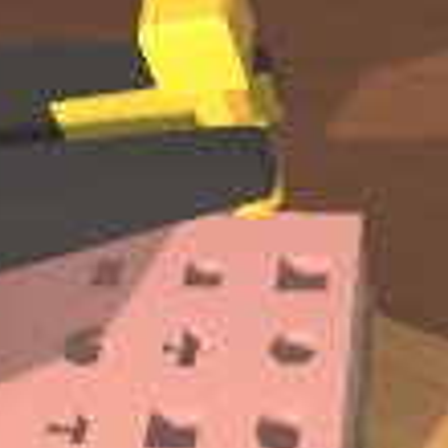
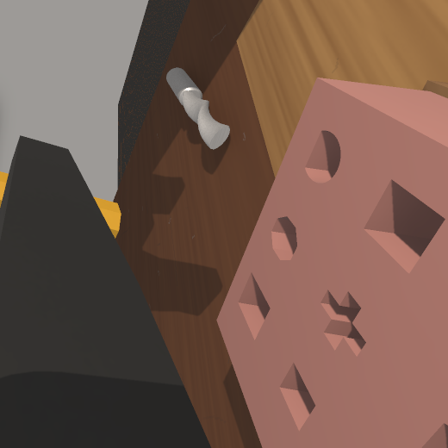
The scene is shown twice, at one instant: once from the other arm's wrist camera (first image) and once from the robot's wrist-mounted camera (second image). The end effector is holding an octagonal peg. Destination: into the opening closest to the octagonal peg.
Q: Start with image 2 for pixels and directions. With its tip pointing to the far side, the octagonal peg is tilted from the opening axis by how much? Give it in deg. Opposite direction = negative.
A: 12

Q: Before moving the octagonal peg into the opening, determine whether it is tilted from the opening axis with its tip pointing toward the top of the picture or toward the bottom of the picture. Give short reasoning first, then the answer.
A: Tip at [111, 224]
10 mm back along its center line: [64, 211]
If it were straight, that would be at [62, 216]
The difference has a component of 5.1 px toward the top of the picture
At about 5.11 px/mm, that's 5.1 / 5.11 = 1.0 mm
Its rear end leans asin(1.0 / 10) = 6° that way, so its tip points toward the bottom of the picture
Answer: Down

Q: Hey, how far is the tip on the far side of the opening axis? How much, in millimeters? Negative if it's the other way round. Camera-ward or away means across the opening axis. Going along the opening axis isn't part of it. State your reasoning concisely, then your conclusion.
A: Image 2: tip at [111, 224], opening at [283, 238]
Image 1: tip at [258, 196], opening at [293, 347]
Let g be the gap along the axis, d the offset away from image 2's camera, and s the offset downward in image 2
s ≈ 2.4 mm
In image 2 it looks 29.1 mm out along the axis: 0.87 g + 0.5 d - 0.01 s = 29.1
In image 1 it looks -3.0 mm across the axis (right is positive): 0.89 d - 0.45 s = -3.0
Solving: g = 34.7 mm, d = -2.2 mm
Answer: -2.2

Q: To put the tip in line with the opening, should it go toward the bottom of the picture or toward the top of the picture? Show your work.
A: Tip at [111, 224], opening at [283, 238]
Gap along the axis ≈ 34.8 mm
Pushed straight in, it lands at [290, 251]
Its miss has a component of 12.4 px toward the bottom of the picture
Scale that way ≈ 5.22 px/mm
Offset = 12.4 / 5.22 = 2.4 mm
Answer: Up
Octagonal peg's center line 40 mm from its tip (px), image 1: [194, 20]
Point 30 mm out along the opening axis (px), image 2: [134, 215]
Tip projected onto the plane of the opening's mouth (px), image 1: [276, 344]

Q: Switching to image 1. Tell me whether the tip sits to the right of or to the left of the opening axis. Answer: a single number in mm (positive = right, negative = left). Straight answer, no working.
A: -2.9

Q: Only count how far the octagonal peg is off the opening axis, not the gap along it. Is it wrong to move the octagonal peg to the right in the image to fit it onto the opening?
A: No
